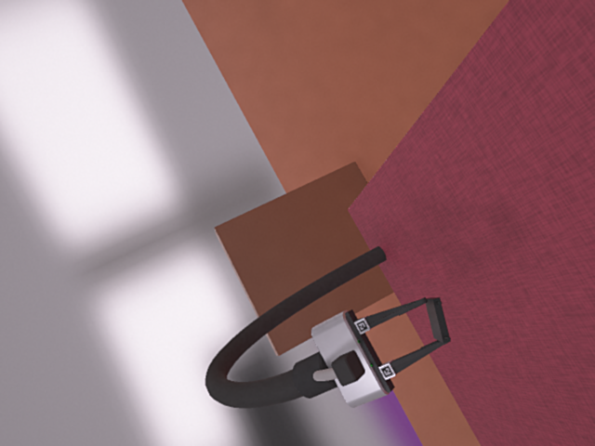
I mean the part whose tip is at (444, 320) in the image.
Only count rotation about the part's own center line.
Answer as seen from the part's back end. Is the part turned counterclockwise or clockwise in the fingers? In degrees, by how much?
17 deg counterclockwise

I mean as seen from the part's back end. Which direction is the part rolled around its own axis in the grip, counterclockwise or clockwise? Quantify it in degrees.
17 deg counterclockwise
